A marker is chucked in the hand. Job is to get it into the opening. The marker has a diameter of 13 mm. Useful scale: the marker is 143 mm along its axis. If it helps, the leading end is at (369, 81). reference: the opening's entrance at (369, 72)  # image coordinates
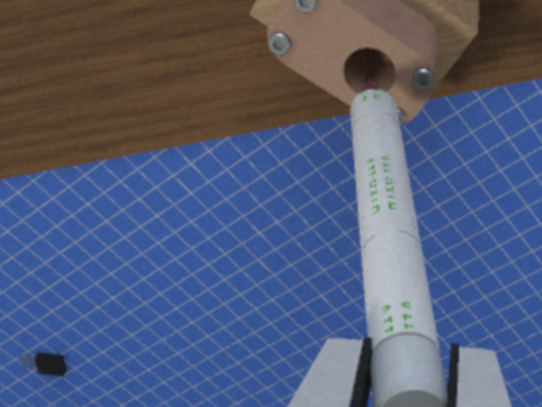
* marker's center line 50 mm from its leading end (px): (379, 158)
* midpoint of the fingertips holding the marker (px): (410, 362)
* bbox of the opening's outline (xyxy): [343, 47, 395, 97]
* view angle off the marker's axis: 23°
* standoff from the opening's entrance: 8 mm
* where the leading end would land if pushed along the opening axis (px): (372, 69)
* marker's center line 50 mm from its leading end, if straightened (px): (348, 167)
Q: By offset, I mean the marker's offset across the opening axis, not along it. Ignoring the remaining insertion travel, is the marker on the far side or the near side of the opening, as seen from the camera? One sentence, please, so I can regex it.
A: It is on the near side.
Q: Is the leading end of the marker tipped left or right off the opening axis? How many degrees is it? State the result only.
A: left, 8°
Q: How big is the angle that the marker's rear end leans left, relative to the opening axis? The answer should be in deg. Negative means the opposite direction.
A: -8
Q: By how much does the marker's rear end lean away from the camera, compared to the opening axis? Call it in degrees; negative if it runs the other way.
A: -5
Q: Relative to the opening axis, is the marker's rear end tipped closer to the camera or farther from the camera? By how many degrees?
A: closer, 5°
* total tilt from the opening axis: 10°
